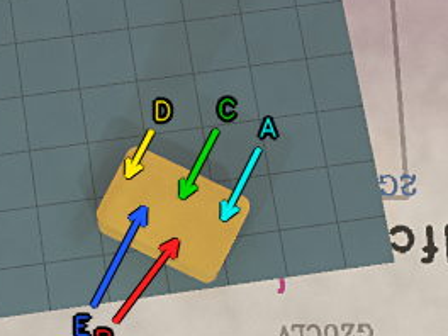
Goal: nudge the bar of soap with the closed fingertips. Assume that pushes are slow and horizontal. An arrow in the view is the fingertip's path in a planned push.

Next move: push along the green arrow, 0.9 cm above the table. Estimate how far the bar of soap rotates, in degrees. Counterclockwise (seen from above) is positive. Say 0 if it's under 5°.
0
